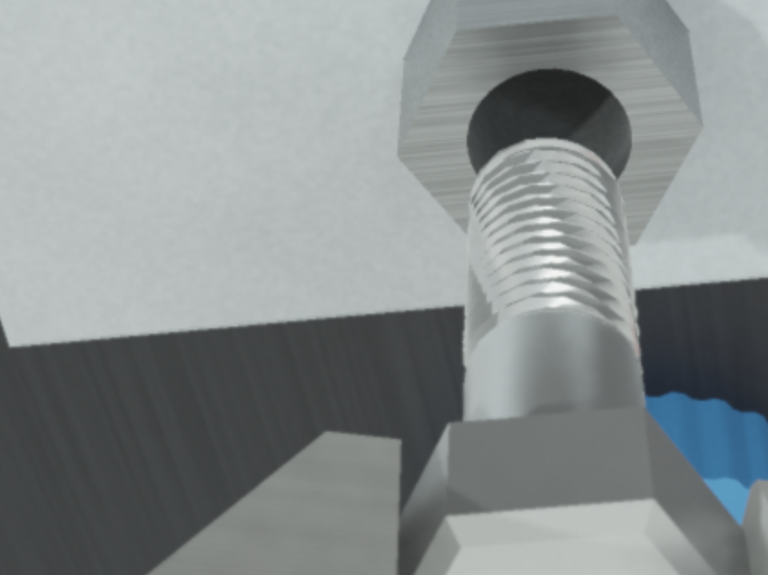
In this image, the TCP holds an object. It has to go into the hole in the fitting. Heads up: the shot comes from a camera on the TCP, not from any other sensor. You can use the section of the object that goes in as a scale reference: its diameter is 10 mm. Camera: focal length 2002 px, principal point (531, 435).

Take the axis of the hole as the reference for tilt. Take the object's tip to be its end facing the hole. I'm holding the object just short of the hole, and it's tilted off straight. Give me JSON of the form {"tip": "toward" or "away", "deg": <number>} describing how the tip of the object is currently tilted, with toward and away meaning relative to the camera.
{"tip": "away", "deg": 5}
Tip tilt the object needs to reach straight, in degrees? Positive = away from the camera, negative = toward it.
-5°
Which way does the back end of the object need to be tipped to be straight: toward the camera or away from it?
The back end needs to be tipped away from the camera.
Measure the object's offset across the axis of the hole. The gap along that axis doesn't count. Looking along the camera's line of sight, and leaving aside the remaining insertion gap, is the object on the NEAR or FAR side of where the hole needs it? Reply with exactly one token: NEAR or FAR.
NEAR
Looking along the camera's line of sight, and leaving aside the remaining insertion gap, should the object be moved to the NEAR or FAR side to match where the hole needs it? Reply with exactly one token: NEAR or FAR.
FAR
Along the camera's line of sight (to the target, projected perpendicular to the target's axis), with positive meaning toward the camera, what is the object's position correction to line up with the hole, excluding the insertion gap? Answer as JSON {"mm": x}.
{"mm": -1.1}
